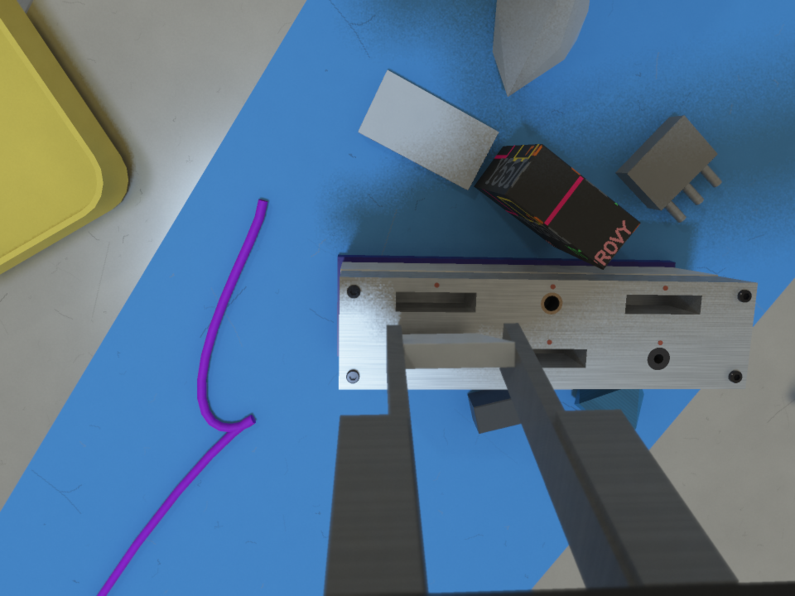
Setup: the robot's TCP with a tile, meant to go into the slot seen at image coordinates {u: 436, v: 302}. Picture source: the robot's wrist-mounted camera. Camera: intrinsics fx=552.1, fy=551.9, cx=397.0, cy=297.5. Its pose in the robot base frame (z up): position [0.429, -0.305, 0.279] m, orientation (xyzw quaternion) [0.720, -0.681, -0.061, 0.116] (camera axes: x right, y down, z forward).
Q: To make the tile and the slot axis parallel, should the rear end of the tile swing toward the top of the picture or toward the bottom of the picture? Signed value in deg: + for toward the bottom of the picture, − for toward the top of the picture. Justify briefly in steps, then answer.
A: Tip at (436,342)
50 mm back along its center line: (454,352)
If it were straight, that would be at (460,381)
The difference has a component of 28.0 px toward the top of the picture
At about 3.31 px/mm, that's 28.0 / 3.31 = 8.5 mm
Its rear end leans asin(8.5 / 50) = 10° that way, so its tip points toward the bottom of the picture
So: 10

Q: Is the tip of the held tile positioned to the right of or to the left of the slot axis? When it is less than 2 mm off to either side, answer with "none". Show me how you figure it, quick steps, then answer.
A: Tip at (436,342), slot at (436,302)
Gap along the axis ≈ 7.2 mm
Pushed straight in, it lands at (433,338)
Its miss has a component of 2.2 px to the left
Scale that way ≈ 2.52 px/mm
Offset = 2.2 / 2.52 = 0.9 mm
So: none

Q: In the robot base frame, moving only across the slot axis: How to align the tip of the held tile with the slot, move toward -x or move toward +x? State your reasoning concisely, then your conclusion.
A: Move to the right ≈ 0.9 mm, along [0.06, -1.00, 0.00]
Move toward the bottom of the picture ≈ -14.6 mm, along [-0.99, -0.06, 0.11]
x: 0.9 × 0.06 + -14.6 × -0.99 = 14.5 mm
So: +x

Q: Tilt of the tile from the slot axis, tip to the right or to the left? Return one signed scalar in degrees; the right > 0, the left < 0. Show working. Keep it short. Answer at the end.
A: Tip at (436,342)
50 mm back along its center line: (454,352)
If it were straight, that would be at (460,381)
The difference has a component of 5.8 px to the left
At about 3.38 px/mm, that's 5.8 / 3.38 = 1.7 mm
Its rear end leans asin(1.7 / 50) = 2° that way, so its tip points to the right
So: 2

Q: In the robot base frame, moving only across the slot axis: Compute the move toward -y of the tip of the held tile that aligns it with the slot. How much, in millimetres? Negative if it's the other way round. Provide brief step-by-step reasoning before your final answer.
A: Move to the right ≈ 0.9 mm, along [0.06, -1.00, 0.00]
Move toward the bottom of the picture ≈ -14.6 mm, along [-0.99, -0.06, 0.11]
y: 0.9 × -1.0 + -14.6 × -0.06 = 0.0 mm
So: 0.0

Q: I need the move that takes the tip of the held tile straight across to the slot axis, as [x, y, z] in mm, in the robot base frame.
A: [14.5, 0.0, -1.5]

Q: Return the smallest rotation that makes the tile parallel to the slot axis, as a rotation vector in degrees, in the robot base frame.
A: [3, -10, 0]

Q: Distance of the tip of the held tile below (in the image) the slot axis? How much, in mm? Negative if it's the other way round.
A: 14.6

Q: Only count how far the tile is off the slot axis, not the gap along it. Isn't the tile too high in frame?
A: No

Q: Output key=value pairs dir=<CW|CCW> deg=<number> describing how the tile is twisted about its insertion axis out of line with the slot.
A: dir=CCW deg=2

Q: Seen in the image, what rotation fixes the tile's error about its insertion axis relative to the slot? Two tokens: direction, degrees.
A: clockwise 2
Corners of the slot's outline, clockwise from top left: (395,291), (476,292), (475,312), (395,311)
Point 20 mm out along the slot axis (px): (444,310)
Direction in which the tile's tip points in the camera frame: [-0.04, 0.02, 1.00]
